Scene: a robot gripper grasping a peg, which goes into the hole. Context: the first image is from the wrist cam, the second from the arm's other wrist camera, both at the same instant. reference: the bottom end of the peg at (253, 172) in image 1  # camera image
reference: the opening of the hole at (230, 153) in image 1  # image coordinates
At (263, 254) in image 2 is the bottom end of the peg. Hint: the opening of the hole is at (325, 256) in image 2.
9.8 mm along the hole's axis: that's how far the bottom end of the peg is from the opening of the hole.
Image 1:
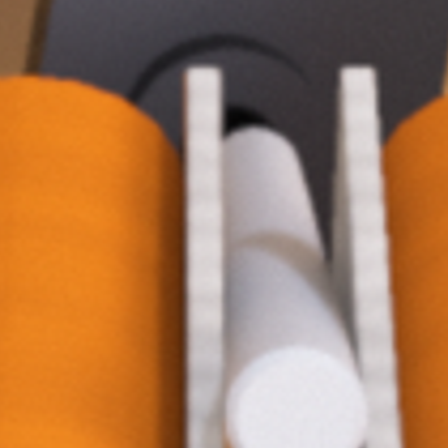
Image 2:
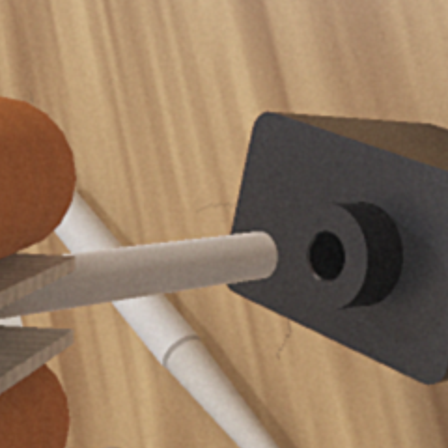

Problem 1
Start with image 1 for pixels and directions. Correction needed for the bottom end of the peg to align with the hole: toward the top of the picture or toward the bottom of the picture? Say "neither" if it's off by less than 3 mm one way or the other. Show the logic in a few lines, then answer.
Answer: Tip at (253, 172), hole at (230, 153)
Gap along the axis ≈ 9.8 mm
Pushed straight in, it lands at (240, 144)
Its miss has a component of 9.5 px toward the top of the picture
Scale that way ≈ 16.44 px/mm
Offset = 9.5 / 16.44 = 0.6 mm
Answer: neither
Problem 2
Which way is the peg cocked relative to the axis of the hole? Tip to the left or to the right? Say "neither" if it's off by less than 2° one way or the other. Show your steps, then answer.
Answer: Tip at (253, 172)
50 mm back along its center line: (285, 354)
If it were straight, that would be at (355, 390)
The difference has a component of 70.5 px to the left
At about 24.9 px/mm, that's 70.5 / 24.9 = 2.8 mm
Its rear end leans asin(2.8 / 50) = 3° that way, so its tip points to the right
Answer: Right
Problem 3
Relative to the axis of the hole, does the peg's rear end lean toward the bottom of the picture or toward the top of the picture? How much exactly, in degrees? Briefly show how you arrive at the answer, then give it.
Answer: Tip at (253, 172)
50 mm back along its center line: (285, 354)
If it were straight, that would be at (355, 390)
The difference has a component of 36.3 px toward the top of the picture
At about 24.42 px/mm, that's 36.3 / 24.42 = 1.5 mm
Its rear end leans asin(1.5 / 50) = 2° that way, so its tip points toward the bottom of the picture
Answer: Up, 2°
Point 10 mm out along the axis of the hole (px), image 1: (243, 183)
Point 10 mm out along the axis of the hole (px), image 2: (265, 260)
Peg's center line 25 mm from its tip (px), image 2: (70, 280)
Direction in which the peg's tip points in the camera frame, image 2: [0.62, -0.03, 0.78]
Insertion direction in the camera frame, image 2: [0.59, 0.03, 0.80]
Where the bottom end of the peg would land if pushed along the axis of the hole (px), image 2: (322, 250)
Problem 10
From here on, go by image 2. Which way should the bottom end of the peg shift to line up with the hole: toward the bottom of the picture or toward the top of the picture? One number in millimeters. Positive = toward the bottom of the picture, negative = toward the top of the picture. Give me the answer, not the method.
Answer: +0.7
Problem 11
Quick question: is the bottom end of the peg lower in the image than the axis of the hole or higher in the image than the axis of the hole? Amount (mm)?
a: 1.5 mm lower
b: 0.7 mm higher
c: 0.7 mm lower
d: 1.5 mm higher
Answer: b
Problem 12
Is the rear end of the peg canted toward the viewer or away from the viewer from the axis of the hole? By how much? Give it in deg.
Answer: Away, 2°
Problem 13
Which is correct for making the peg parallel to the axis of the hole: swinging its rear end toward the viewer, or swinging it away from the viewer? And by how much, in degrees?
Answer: Toward, 2°
